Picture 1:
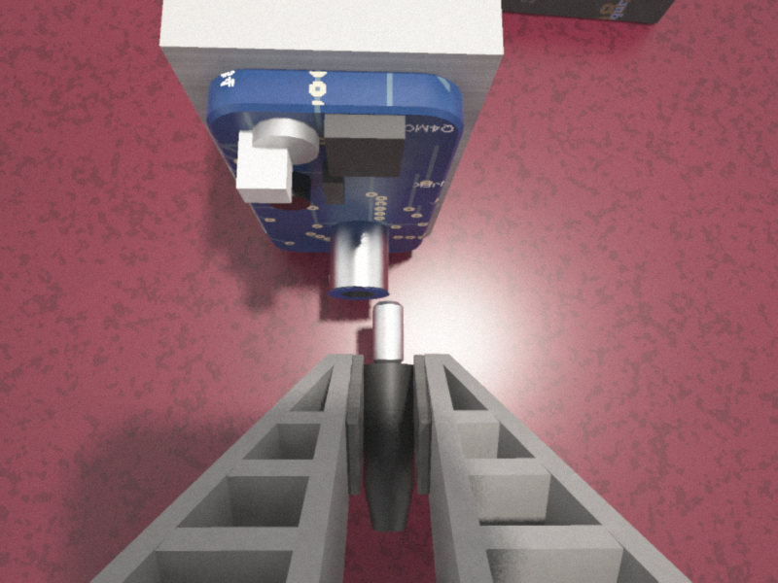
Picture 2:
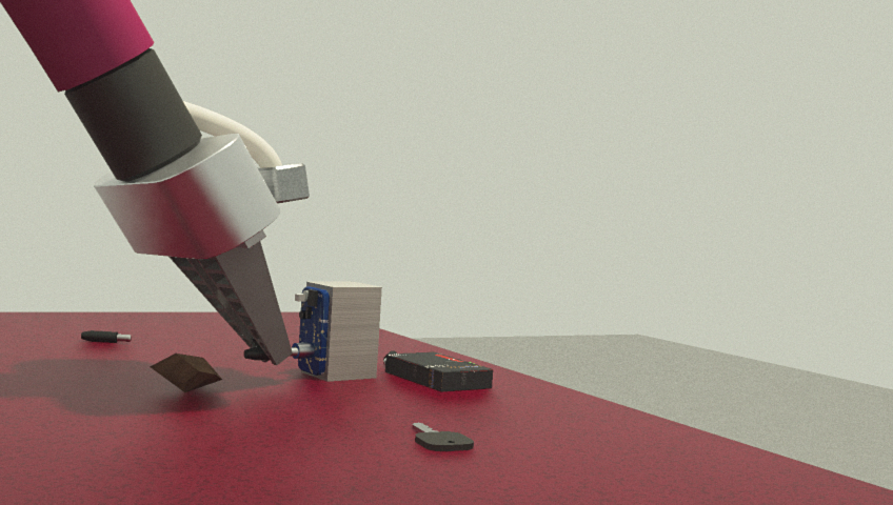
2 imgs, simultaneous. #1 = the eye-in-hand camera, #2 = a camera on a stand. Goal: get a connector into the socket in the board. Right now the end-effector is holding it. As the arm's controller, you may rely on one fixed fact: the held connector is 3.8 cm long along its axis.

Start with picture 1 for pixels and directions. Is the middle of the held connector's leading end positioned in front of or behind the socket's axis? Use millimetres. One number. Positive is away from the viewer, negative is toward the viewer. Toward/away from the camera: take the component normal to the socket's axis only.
-0.2
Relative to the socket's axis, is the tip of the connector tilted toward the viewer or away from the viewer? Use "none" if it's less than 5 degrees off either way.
none
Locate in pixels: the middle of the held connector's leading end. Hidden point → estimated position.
(388, 302)
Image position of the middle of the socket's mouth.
(358, 294)
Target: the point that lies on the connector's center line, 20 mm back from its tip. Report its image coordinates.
(388, 417)
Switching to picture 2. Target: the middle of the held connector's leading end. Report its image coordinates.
(297, 351)
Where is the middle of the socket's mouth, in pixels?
(295, 350)
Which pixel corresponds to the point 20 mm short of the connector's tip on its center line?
(270, 352)
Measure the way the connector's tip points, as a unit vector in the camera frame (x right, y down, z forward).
[0.79, 0.02, 0.62]
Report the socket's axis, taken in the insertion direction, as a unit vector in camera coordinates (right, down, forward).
[0.79, 0.02, 0.62]
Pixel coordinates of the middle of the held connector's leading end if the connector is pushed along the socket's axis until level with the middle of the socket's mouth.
(299, 351)
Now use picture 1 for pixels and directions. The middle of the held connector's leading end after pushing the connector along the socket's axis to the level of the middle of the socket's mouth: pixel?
(388, 293)
